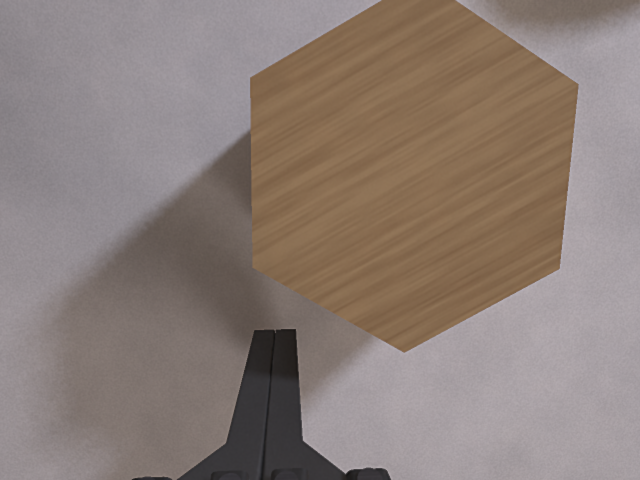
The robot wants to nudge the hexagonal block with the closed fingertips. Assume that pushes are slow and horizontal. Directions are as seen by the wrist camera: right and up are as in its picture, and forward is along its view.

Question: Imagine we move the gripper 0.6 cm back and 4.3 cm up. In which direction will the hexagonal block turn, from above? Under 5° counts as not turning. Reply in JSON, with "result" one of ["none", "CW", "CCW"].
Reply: {"result": "CW"}

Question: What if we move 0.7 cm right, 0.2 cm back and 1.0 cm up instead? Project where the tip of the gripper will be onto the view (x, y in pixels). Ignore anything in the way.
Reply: (301, 323)
